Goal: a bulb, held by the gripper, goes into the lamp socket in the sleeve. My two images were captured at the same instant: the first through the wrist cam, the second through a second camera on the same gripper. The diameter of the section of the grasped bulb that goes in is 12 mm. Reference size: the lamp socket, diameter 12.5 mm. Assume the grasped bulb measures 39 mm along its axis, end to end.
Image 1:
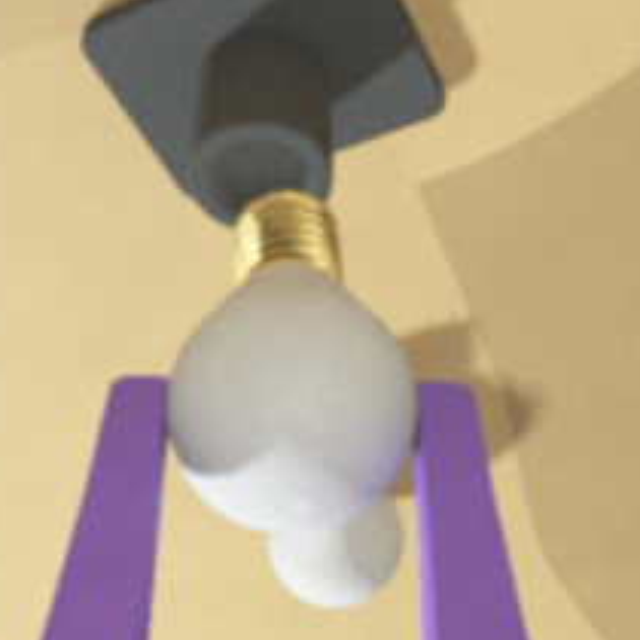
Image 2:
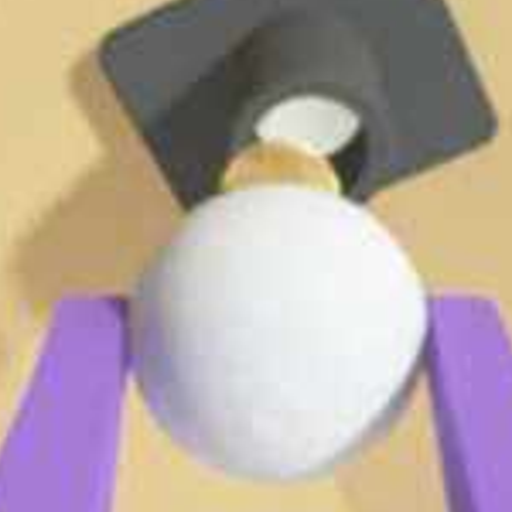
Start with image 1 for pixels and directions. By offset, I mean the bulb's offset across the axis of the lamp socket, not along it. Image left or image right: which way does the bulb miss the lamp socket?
Image right

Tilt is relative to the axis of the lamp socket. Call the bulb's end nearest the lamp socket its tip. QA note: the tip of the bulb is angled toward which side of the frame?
Left
